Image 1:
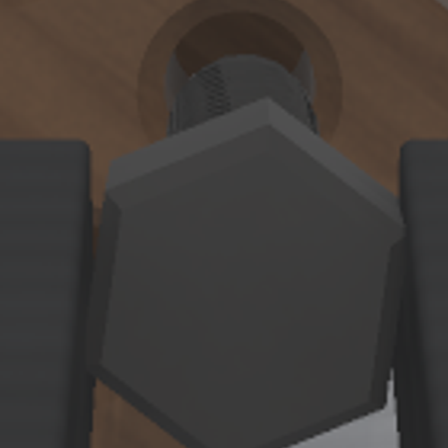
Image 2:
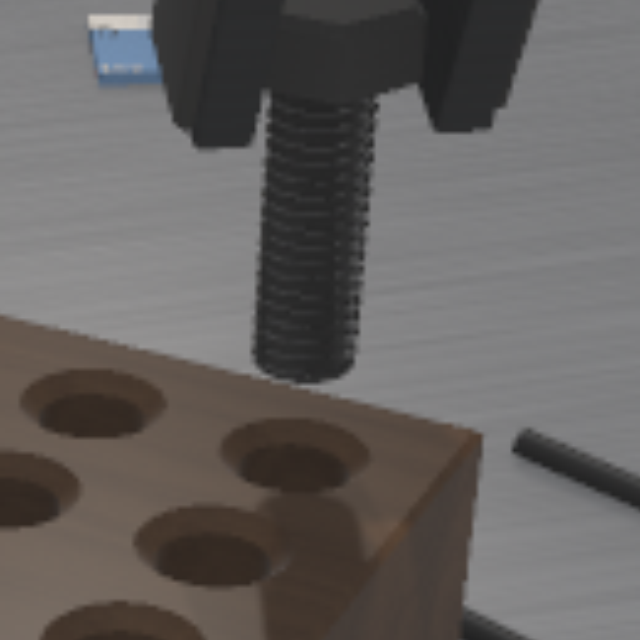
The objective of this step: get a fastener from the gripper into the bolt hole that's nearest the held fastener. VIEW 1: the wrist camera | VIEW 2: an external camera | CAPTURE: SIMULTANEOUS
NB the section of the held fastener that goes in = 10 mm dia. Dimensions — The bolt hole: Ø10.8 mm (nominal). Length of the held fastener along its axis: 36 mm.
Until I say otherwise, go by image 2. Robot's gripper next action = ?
It's lined up and straight, so slide it straight in.
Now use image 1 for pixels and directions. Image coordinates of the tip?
(242, 127)
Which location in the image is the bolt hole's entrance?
(239, 92)
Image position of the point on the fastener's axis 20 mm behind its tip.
(244, 213)
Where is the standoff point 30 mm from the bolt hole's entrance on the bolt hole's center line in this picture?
(242, 217)
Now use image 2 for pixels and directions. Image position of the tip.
(303, 361)
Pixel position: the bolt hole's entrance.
(294, 454)
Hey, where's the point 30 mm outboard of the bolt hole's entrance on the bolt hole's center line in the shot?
(317, 164)
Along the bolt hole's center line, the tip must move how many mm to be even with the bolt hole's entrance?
10.0 mm
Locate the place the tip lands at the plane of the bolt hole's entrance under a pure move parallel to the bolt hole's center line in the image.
(295, 453)
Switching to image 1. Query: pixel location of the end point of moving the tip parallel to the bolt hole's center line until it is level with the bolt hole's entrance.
(241, 91)
